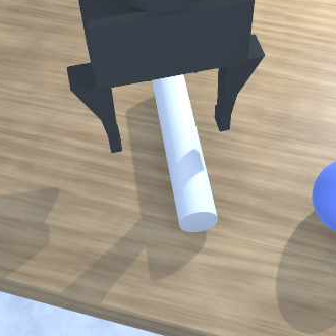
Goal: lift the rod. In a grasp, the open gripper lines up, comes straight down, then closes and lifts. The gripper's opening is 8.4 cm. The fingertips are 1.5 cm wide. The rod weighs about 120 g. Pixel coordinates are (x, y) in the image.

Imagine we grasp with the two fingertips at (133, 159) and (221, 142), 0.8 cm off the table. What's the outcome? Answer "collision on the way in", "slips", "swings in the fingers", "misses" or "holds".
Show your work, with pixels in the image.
Way in: clear.
The fingers overlap it by 2.4 cm from their tips.
Width at the pads: 3.2 cm
Once gripped, the pads press on it head-on.
Weight: about 120 g
Center of mass: (182, 145), 0.1 cm horizontally from the middle of where it's gripped
The pads can hold that.
Answer: holds
